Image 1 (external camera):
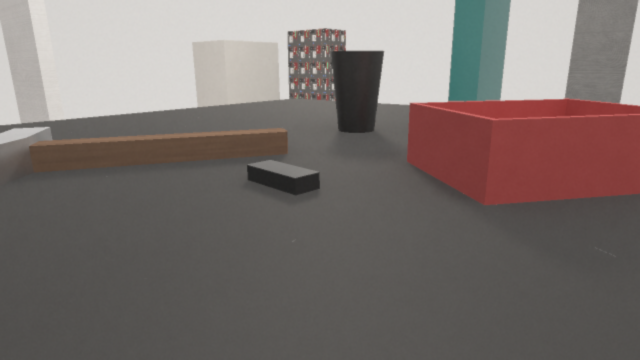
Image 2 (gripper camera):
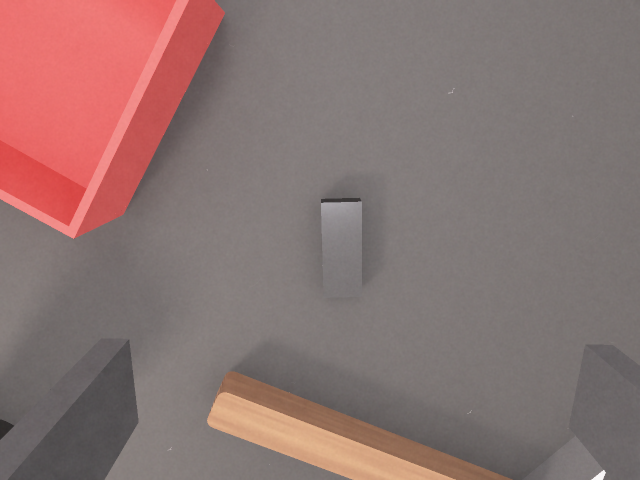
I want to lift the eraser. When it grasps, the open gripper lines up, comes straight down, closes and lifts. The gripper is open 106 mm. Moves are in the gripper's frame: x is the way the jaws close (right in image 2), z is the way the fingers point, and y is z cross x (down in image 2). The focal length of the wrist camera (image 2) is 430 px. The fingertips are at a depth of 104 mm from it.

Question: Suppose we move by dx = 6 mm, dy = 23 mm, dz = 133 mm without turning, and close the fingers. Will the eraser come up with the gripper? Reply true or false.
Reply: true

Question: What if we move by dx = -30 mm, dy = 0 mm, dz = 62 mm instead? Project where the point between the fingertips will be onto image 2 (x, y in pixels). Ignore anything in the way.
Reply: [263, 285]

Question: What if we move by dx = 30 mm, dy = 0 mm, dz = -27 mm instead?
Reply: [533, 473]
